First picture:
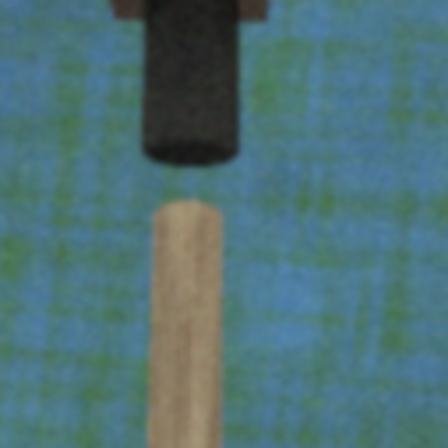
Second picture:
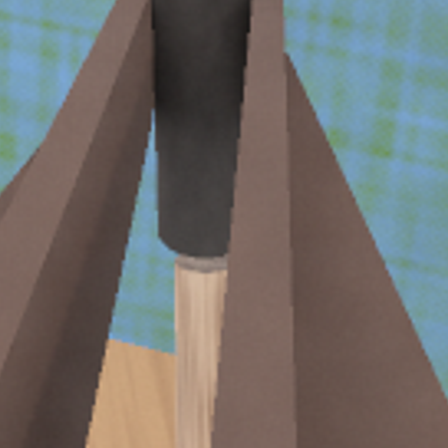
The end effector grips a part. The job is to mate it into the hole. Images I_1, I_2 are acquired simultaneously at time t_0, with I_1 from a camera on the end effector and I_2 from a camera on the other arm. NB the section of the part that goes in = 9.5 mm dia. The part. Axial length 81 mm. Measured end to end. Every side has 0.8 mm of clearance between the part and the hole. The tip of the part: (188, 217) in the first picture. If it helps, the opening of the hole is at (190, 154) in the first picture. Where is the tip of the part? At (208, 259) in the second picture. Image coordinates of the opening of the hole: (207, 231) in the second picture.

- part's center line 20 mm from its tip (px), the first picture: (186, 349)
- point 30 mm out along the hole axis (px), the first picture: (187, 370)
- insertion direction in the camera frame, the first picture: [0.00, -0.98, 0.20]
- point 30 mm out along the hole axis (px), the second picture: (210, 420)
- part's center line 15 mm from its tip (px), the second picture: (209, 364)
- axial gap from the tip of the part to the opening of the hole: 8 mm
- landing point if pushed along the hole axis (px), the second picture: (207, 211)
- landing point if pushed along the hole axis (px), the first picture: (188, 165)

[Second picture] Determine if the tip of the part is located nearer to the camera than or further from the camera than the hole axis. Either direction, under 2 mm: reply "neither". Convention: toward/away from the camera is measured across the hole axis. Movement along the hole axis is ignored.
further

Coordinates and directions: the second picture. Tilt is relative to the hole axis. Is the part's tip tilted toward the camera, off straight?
No.

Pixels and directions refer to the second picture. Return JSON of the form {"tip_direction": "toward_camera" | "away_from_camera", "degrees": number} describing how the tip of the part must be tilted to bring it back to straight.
{"tip_direction": "toward_camera", "degrees": 12}
